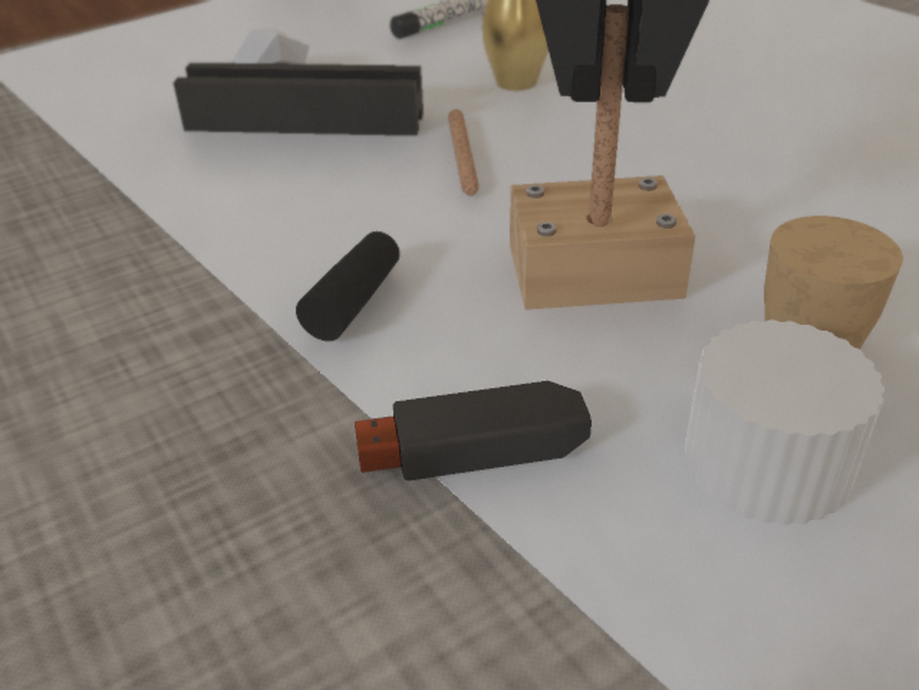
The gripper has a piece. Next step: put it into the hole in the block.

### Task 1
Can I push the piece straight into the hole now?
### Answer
Not yet. Shift the piece 5.8 mm away from the camera. Then guide it straight in.

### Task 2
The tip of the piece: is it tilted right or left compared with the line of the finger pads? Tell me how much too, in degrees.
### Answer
0°

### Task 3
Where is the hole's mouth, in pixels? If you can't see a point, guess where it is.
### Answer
(599, 217)

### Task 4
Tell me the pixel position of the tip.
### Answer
(599, 224)

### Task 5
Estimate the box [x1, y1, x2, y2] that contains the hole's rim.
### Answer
[586, 211, 613, 224]

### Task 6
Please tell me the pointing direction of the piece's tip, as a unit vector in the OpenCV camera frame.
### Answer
[0.02, 0.78, 0.62]

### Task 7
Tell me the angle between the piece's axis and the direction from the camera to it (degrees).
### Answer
59

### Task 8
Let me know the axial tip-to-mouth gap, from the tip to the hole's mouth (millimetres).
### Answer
1.8

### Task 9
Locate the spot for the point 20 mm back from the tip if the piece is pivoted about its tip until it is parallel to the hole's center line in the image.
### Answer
(605, 144)

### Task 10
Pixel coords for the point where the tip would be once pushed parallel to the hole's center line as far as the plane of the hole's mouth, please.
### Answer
(598, 230)

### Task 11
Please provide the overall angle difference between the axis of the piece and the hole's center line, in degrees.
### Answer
0

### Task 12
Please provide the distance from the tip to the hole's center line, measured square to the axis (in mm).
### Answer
5.8
